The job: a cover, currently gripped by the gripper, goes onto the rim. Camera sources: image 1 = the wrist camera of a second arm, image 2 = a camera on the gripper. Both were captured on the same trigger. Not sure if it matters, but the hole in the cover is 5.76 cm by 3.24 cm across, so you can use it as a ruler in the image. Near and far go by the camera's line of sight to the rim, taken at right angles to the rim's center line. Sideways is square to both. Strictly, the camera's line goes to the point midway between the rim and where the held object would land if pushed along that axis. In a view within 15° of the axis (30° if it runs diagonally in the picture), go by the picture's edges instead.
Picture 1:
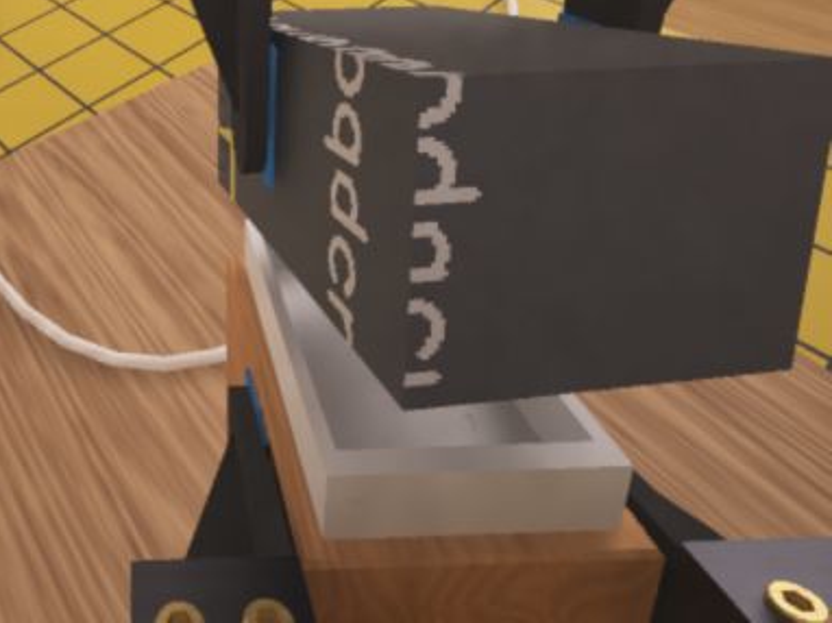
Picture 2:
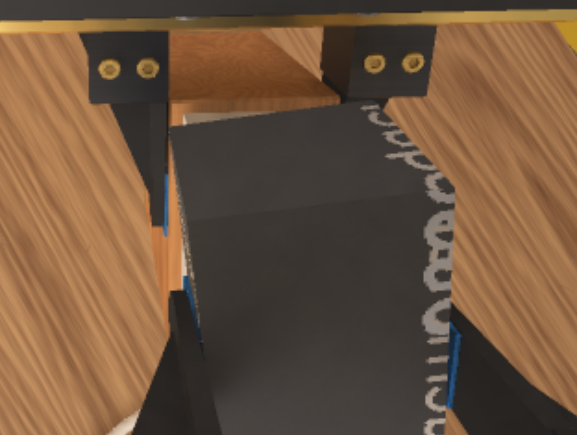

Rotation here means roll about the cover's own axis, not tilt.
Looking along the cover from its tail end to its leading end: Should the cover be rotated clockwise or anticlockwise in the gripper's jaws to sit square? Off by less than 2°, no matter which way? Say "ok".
Clockwise

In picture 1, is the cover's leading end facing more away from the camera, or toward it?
Away

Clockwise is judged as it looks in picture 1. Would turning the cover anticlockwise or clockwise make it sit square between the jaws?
Clockwise

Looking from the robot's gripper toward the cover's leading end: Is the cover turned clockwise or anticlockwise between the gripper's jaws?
Anticlockwise

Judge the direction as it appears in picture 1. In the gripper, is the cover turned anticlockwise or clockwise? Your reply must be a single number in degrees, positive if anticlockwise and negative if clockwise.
+8
